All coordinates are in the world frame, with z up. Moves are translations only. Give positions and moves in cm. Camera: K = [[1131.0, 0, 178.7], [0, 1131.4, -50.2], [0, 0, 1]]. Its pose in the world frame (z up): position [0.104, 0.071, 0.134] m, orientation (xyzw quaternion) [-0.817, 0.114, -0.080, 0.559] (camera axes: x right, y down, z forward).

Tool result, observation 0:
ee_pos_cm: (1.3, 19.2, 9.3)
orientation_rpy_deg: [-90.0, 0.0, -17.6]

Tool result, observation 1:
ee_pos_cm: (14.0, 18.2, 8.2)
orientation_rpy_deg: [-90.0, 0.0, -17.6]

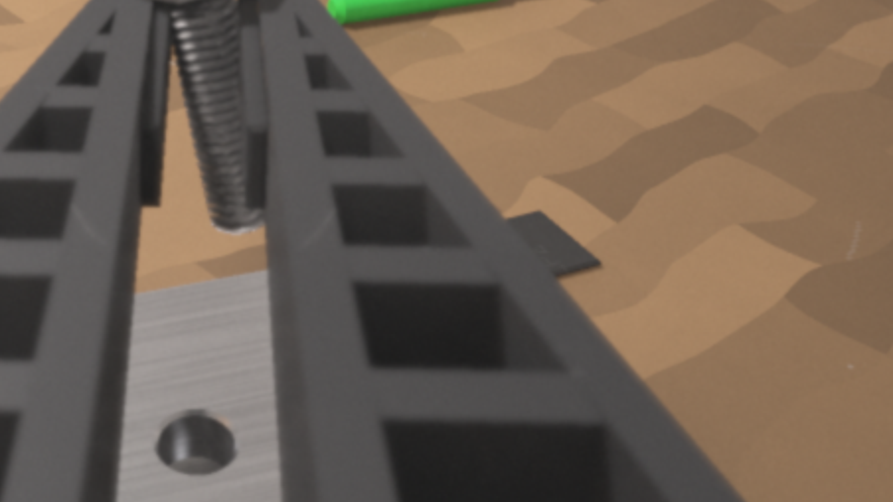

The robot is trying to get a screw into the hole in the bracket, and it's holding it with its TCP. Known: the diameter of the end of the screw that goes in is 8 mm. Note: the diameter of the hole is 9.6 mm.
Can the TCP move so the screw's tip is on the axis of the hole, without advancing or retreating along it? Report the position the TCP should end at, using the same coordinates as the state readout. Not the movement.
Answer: (13.4, 18.1, 8.2)
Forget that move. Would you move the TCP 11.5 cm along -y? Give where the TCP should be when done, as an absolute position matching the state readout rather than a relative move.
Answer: (14.0, 6.7, 8.2)
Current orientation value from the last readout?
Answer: [-90.0, 0.0, -17.6]
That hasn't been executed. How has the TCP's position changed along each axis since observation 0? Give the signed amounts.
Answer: (12.7, -1.0, -1.1)
